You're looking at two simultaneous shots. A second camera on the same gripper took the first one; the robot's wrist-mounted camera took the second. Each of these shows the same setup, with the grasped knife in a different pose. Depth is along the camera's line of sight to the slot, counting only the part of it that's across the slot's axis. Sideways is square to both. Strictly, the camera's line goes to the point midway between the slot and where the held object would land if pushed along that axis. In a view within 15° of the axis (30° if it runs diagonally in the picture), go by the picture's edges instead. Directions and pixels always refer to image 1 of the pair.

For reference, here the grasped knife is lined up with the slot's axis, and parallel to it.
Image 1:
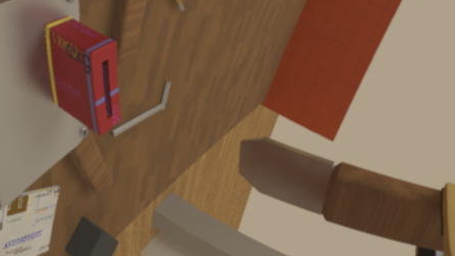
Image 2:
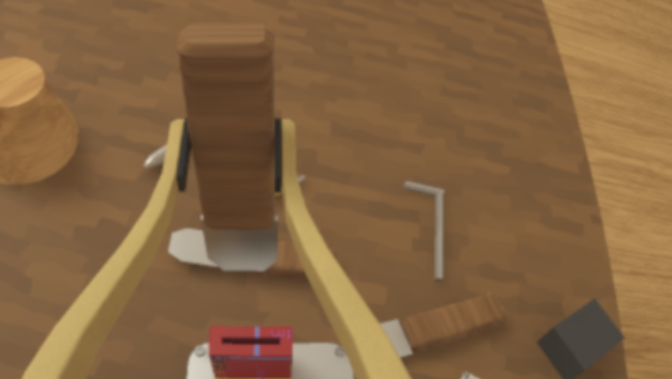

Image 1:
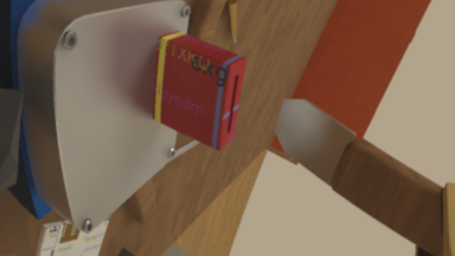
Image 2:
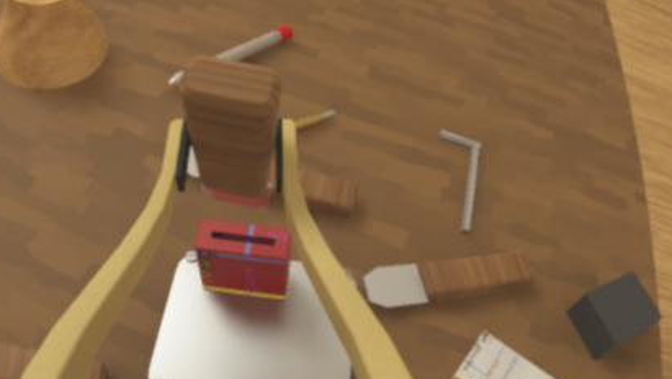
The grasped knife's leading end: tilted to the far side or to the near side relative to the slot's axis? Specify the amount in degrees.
Far side, 17.1°
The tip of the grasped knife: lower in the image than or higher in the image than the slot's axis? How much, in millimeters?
Higher, 3.1 mm
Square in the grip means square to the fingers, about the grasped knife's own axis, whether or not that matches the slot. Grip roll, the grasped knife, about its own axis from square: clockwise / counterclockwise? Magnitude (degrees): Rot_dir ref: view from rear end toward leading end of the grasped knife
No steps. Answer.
Clockwise, 10.9°
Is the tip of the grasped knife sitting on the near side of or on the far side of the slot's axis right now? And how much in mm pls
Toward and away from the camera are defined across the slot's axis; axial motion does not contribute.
Far side, 1.3 mm
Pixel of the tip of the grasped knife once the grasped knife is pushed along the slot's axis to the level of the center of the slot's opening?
(236, 97)
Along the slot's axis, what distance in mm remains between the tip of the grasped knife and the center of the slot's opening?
18.3 mm

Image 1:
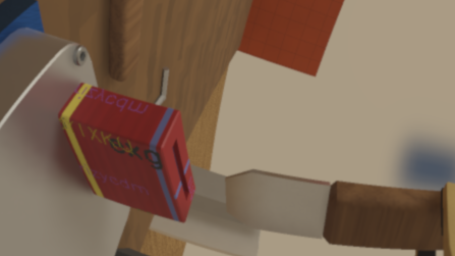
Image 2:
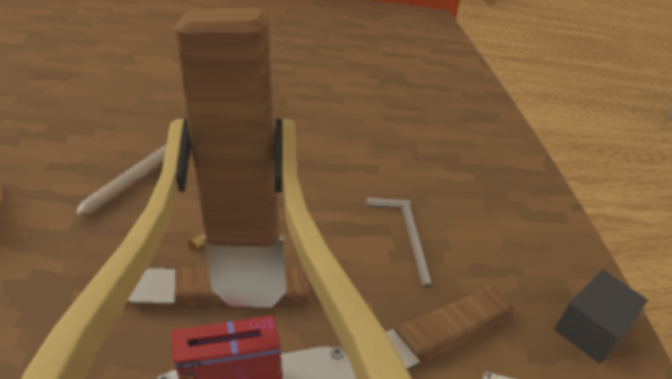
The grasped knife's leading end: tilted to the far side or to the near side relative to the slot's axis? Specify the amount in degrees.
Near side, 0.1°
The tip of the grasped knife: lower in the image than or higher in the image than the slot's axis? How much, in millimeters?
Lower, 3.4 mm
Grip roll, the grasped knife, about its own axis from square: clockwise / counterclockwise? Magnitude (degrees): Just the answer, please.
Clockwise, 3.8°
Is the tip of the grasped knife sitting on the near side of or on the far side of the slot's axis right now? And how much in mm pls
Far side, 9.6 mm
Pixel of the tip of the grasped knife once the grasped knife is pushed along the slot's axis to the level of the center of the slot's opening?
(188, 186)
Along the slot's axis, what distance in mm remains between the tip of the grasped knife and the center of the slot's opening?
11.9 mm

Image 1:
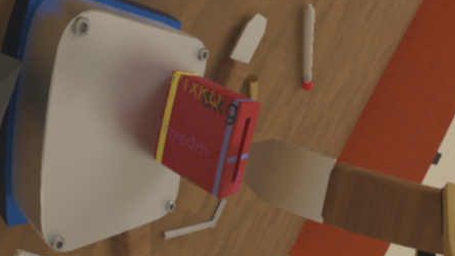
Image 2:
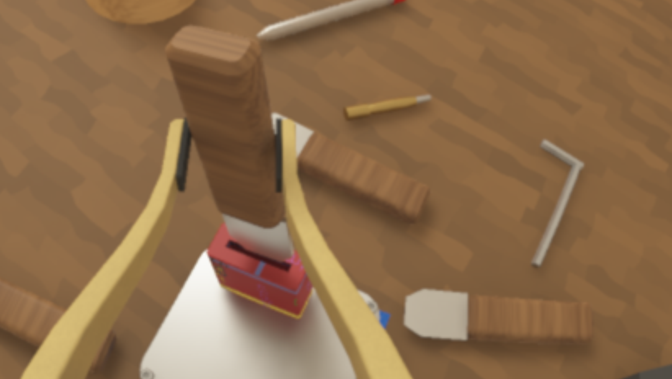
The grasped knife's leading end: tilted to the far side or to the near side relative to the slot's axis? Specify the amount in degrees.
Near side, 0.8°
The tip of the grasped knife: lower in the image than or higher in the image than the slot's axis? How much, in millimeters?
Lower, 2.5 mm
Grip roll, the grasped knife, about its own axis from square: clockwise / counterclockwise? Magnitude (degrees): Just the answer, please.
Clockwise, 24.3°
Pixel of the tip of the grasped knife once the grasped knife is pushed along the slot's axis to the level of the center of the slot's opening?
(238, 158)
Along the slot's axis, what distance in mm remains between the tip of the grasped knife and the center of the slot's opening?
3.6 mm
